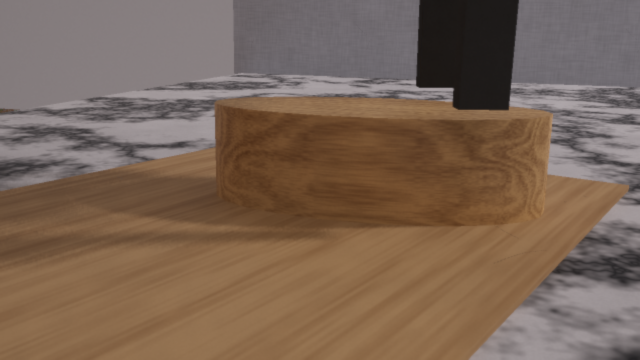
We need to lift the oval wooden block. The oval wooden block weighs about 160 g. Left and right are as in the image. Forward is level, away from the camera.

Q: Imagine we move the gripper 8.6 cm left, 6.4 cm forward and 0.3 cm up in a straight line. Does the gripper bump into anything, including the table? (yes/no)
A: no
